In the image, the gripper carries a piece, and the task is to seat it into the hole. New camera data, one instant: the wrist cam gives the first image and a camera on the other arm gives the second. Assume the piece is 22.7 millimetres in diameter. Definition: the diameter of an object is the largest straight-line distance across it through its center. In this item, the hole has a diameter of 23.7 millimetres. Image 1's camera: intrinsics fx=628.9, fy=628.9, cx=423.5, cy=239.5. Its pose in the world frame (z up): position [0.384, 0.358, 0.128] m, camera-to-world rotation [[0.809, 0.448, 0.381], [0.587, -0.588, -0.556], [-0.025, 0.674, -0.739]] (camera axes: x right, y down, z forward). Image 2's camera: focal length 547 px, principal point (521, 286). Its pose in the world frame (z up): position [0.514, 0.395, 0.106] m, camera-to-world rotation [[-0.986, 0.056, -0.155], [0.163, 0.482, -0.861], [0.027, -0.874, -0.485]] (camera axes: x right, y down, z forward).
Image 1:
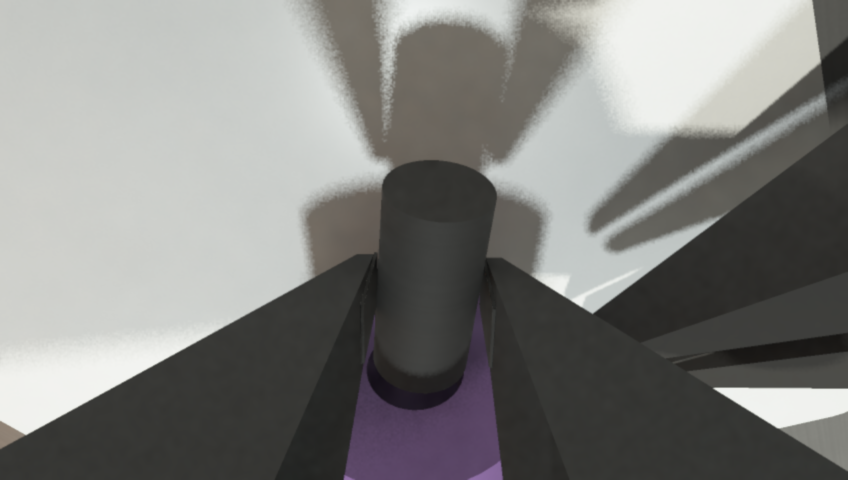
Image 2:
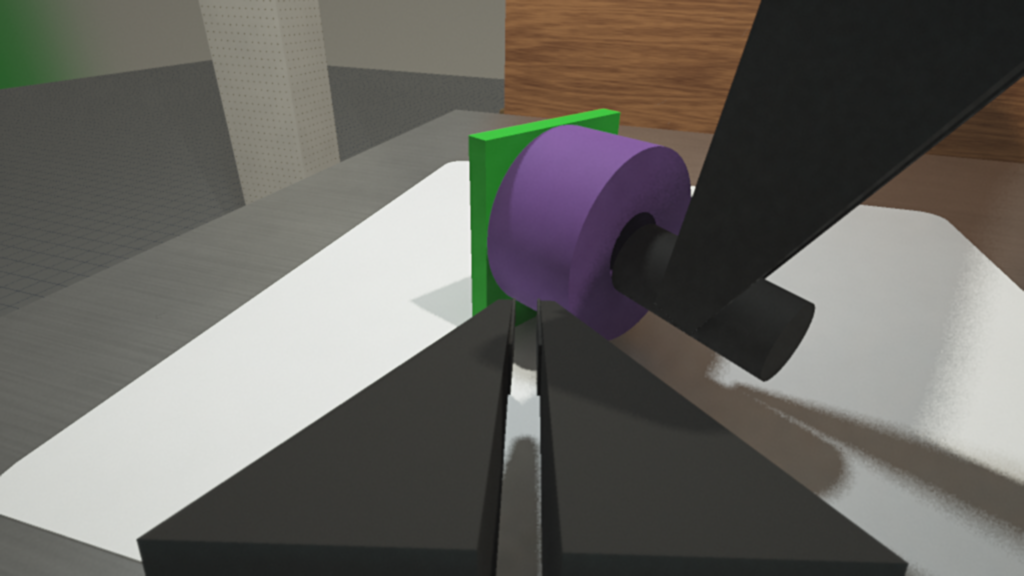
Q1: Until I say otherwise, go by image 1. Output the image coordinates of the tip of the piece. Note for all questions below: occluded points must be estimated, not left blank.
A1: (420, 355)

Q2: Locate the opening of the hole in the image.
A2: (415, 367)

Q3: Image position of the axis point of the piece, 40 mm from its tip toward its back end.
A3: (435, 221)

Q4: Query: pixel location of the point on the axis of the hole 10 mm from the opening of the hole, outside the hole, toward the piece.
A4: (415, 341)

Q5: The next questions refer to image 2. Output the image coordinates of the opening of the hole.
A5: (634, 249)

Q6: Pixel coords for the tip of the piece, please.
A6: (637, 258)

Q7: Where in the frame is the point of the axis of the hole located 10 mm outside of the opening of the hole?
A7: (662, 260)

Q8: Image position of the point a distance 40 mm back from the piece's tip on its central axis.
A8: (759, 326)

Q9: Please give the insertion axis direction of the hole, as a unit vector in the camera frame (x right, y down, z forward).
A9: [-0.70, -0.36, 0.61]

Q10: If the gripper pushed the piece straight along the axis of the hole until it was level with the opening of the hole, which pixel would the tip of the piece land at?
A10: (631, 256)

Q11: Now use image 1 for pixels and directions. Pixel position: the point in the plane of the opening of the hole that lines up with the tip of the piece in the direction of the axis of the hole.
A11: (420, 361)

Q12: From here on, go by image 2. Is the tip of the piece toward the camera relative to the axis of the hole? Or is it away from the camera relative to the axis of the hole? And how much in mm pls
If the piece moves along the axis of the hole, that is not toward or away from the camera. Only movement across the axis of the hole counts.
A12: 0 mm

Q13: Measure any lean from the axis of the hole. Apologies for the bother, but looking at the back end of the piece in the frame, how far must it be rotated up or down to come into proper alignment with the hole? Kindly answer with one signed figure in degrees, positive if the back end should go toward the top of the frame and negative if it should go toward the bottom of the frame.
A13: +7°

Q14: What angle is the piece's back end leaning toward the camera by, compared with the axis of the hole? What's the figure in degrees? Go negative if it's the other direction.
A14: 1
